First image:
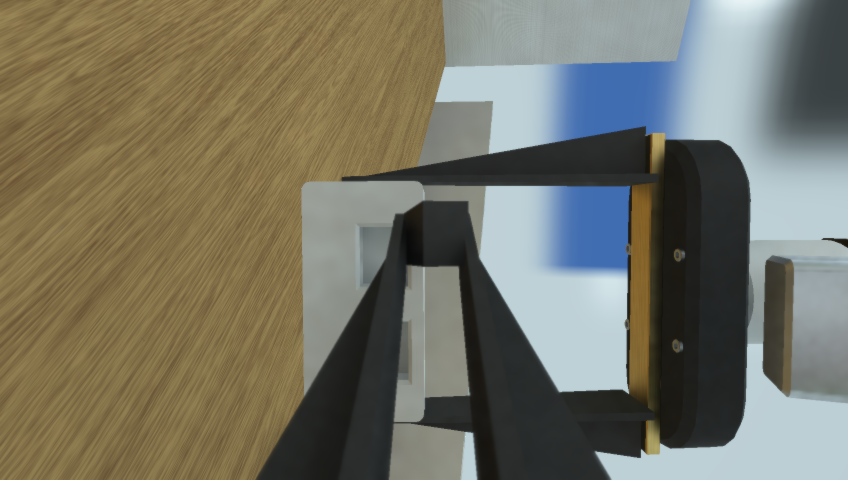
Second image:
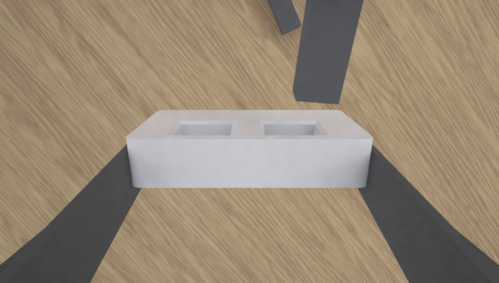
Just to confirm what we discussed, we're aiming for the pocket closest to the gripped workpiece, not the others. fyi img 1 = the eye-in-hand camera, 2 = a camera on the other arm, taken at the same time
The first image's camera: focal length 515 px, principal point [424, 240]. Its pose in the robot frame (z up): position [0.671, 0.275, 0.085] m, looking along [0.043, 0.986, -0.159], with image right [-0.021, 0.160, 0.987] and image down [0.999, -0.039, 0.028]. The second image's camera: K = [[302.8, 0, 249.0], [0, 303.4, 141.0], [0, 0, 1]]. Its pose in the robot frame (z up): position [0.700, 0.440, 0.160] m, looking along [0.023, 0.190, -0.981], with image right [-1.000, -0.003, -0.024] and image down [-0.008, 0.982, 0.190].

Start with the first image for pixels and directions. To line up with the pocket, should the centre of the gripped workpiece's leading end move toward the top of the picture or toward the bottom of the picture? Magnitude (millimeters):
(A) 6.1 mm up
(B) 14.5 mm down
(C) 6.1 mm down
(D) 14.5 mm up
C
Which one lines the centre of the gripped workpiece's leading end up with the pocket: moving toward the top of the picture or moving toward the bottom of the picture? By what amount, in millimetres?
Down, 6.1 mm
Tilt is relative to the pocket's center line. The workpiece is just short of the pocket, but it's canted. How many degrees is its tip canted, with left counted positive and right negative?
+11°
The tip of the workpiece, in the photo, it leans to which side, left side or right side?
left
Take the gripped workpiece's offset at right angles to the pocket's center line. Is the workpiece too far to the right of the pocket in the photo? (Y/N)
Y
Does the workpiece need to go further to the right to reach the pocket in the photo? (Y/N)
N
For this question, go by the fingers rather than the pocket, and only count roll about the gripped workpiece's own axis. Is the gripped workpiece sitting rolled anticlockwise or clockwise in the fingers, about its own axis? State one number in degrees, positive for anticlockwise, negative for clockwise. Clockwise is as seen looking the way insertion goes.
0
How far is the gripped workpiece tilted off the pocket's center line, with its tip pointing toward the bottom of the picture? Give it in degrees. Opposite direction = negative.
4
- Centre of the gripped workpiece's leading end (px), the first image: [408, 242]
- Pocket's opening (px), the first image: [383, 256]
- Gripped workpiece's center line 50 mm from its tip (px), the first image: [437, 235]
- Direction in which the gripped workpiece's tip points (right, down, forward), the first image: [-0.17, 0.03, 0.99]
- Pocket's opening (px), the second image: [291, 127]
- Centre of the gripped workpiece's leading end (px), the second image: [314, 97]
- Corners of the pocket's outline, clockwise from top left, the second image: [263, 121], [314, 121], [324, 134], [265, 134]
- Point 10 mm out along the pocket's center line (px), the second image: [293, 102]
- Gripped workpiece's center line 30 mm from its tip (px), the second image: [332, 3]
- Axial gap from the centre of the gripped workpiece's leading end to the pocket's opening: 13.8 mm
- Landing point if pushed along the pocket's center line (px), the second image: [311, 134]
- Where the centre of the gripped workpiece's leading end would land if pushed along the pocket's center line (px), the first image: [410, 240]
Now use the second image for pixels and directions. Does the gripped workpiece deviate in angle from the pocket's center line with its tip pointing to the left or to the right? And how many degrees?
Left, 6°
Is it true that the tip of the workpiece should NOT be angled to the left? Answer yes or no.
yes
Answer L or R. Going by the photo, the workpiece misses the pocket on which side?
R
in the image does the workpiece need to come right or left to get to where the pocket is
left
